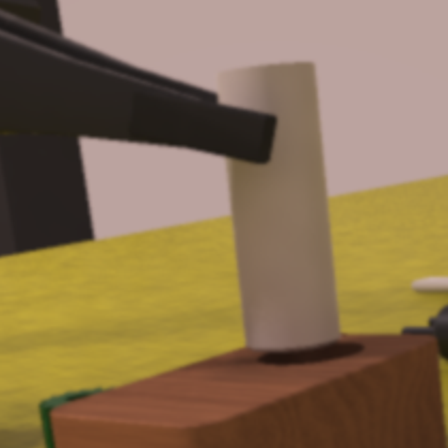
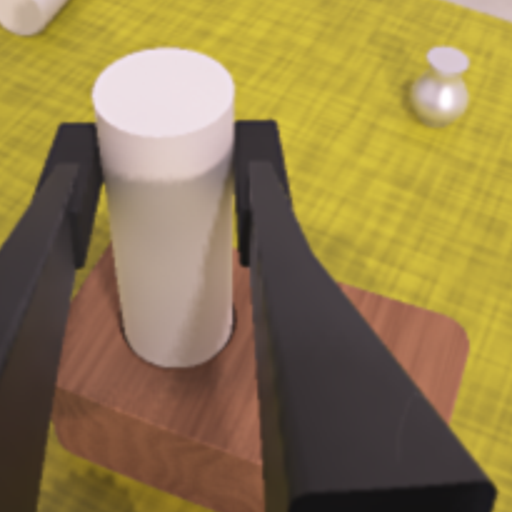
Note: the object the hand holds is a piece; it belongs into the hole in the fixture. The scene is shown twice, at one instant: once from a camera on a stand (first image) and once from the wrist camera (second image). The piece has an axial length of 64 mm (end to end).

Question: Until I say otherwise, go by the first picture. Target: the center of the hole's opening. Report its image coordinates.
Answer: (310, 353)

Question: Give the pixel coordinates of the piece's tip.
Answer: (293, 344)

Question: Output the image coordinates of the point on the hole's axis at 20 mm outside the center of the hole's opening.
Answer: (301, 270)

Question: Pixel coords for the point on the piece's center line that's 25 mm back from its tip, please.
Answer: (282, 240)

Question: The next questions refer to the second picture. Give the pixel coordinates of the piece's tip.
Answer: (178, 325)

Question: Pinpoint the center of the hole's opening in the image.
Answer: (177, 317)

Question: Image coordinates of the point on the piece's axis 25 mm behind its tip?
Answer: (173, 249)

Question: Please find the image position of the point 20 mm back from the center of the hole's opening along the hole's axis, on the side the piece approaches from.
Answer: (176, 259)

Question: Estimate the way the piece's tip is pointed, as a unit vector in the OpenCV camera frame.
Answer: [0.01, 0.74, 0.67]

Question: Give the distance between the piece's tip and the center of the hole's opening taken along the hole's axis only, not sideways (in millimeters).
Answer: 2.4 mm

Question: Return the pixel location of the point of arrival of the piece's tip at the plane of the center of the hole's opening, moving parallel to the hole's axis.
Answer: (178, 332)

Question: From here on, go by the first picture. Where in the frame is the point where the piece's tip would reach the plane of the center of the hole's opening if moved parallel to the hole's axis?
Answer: (294, 354)

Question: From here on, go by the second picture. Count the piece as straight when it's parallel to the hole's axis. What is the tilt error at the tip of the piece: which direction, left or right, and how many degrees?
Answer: Right, 2°

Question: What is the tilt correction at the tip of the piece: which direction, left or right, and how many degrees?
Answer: Left, 2°

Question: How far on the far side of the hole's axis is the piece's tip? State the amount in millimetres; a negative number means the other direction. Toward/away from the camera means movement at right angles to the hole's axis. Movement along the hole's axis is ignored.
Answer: -4.0

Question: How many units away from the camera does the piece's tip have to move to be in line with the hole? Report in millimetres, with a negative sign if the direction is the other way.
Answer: 4.0

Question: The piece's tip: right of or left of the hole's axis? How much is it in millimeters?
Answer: Right, 0.1 mm

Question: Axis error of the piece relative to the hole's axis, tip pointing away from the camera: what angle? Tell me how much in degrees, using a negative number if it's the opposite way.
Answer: -1

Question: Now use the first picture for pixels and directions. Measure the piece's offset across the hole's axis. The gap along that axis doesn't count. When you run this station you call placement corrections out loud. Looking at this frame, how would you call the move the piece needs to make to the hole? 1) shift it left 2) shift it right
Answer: 2

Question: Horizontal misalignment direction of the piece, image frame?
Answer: left
